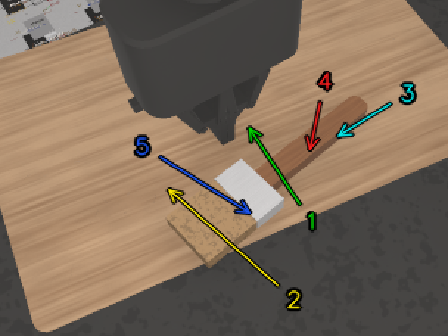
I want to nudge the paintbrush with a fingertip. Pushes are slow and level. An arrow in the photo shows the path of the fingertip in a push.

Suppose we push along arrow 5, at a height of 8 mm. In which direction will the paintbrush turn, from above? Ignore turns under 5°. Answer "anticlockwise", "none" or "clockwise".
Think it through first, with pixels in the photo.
The push goes from (160, 157) to (249, 212).
In the photo, it goes mostly right.
The center of mass is at (262, 182).
The push's line passes below the center of mass.
Pushing right, below the center of mass, turns it counterclockwise.
Answer: anticlockwise
